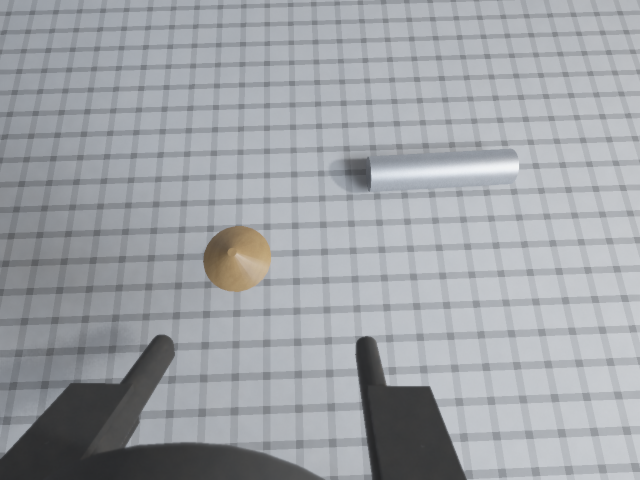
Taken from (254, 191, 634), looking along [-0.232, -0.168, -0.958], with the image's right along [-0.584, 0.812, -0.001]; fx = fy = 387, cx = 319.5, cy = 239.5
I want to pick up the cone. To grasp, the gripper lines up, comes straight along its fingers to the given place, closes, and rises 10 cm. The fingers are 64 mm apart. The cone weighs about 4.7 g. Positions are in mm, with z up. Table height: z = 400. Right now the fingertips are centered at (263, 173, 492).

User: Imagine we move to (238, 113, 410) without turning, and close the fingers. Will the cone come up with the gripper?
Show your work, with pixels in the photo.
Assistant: Open fingertips: (177, 253) and (283, 254)
Their height above the table: 10 mm
Way in: clear.
The fingers overlap it by 5 mm from their tips.
They meet a corner or a slope.
That's too steep for friction to hold.
Answer: No.

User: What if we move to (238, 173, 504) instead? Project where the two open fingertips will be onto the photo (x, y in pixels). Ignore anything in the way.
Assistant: (212, 282) and (399, 284)

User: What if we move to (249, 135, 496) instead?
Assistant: (120, 250) and (292, 252)

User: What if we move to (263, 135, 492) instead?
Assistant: (97, 284) and (269, 286)

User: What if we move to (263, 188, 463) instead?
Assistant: (225, 369) and (378, 371)

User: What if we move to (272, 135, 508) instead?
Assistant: (51, 297) and (247, 299)

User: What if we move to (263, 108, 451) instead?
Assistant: (104, 267) and (236, 268)

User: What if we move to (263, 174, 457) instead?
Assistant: (204, 349) and (349, 350)
